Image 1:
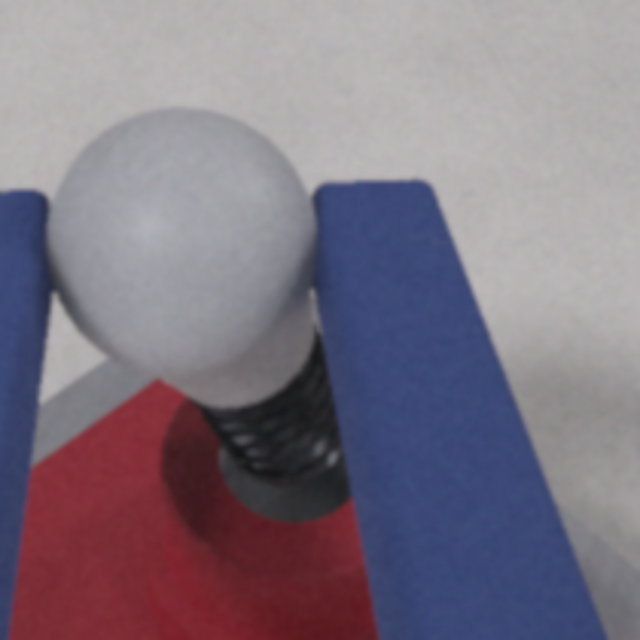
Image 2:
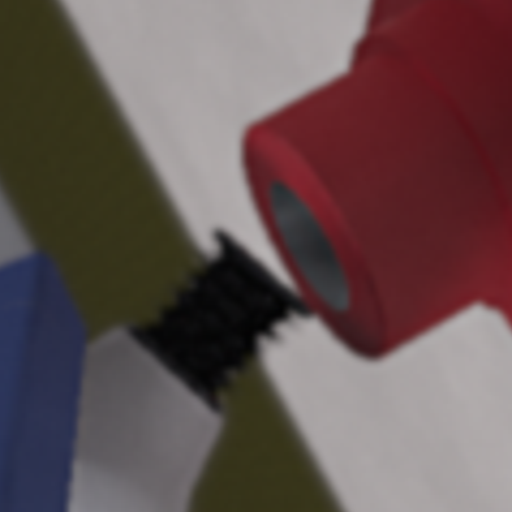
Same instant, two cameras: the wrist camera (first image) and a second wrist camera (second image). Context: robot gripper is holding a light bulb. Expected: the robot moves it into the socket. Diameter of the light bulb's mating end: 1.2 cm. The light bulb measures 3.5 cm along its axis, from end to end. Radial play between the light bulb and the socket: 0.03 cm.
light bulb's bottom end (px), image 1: (292, 429)
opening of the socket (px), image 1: (291, 458)
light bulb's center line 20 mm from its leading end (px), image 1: (206, 284)
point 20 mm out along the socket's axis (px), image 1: (300, 318)
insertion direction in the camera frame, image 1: [0.03, 0.68, 0.73]
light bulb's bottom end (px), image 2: (266, 269)
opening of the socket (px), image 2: (309, 246)
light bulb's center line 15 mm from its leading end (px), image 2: (149, 398)
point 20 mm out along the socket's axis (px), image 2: (109, 358)
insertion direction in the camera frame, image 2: [0.85, -0.49, 0.17]
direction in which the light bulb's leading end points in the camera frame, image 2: [0.67, -0.74, -0.05]
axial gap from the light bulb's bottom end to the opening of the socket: 4.3 mm
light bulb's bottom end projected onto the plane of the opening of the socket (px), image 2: (308, 246)
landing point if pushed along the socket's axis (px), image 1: (291, 457)
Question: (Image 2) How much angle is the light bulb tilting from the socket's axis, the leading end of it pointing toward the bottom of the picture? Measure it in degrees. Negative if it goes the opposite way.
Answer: -18
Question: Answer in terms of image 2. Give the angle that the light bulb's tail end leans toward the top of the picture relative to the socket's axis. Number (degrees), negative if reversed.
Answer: -18
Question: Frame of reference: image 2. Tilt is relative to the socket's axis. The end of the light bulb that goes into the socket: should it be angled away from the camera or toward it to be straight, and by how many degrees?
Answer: Away from the camera, 12°
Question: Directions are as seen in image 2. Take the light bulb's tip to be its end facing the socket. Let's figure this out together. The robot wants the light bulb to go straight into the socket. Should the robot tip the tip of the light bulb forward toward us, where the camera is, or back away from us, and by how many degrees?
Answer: Back away from us, 12 degrees.
